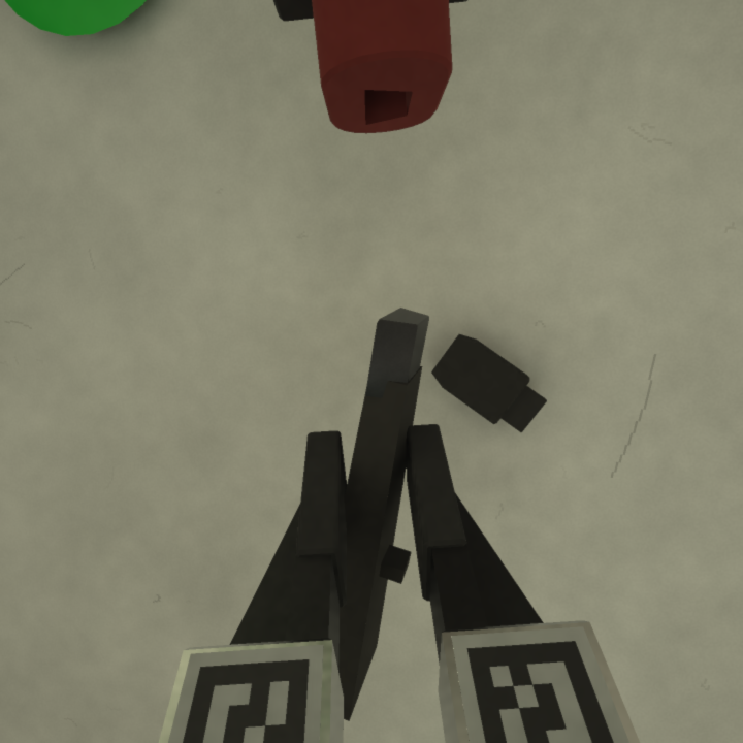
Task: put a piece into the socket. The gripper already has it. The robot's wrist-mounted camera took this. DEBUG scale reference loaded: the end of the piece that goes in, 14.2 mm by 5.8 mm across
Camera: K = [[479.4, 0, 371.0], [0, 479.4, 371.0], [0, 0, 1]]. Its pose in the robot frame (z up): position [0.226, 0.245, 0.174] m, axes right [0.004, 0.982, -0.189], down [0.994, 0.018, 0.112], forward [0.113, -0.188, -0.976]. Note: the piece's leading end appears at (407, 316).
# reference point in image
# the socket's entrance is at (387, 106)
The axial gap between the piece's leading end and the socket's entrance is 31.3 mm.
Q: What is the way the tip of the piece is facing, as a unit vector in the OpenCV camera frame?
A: [0.15, -0.94, -0.31]

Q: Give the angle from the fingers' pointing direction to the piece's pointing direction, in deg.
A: 74°

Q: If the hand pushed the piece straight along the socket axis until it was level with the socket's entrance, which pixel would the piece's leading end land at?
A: (389, 106)

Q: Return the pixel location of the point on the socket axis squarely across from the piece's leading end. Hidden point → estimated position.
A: (404, 316)

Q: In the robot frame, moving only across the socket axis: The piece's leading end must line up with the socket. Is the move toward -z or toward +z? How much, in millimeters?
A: 0 mm

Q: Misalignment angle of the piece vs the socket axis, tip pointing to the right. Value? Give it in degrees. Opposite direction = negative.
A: +15

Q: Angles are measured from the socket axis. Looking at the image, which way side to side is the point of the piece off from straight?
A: Right

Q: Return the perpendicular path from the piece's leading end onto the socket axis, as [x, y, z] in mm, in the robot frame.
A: [0.0, -0.3, 0.1]

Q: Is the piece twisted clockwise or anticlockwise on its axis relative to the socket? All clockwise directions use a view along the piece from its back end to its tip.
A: anticlockwise

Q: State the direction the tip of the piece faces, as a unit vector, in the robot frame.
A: [-0.97, 0.19, 0.17]

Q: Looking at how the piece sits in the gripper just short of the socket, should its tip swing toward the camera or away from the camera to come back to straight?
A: Its tip should swing 6° away from the camera.

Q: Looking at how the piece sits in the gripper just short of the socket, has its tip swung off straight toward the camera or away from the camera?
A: Its tip has swung 6° toward the camera.
